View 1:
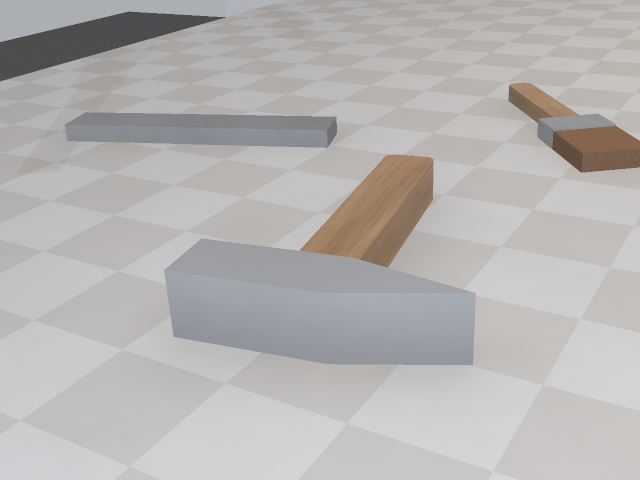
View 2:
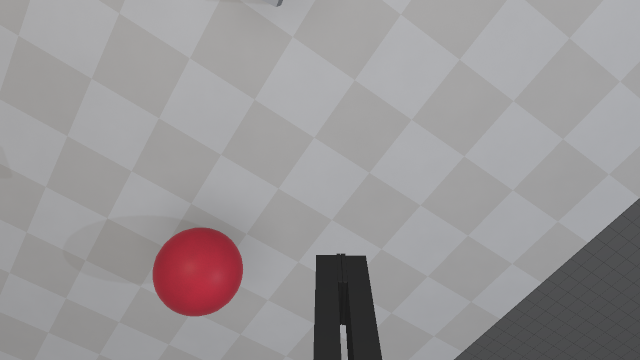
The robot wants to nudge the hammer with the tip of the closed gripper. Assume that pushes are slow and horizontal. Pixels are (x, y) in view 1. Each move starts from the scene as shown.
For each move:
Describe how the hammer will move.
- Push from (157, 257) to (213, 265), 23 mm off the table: It slides along with almost no turn.
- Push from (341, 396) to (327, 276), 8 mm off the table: It slides, and turns counterclockwise by about 55° (seen from above).
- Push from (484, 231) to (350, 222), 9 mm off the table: It slides, and turns counterclockwise by about 20° (seen from above).
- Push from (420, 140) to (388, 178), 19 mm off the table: It slides along with almost no turn.
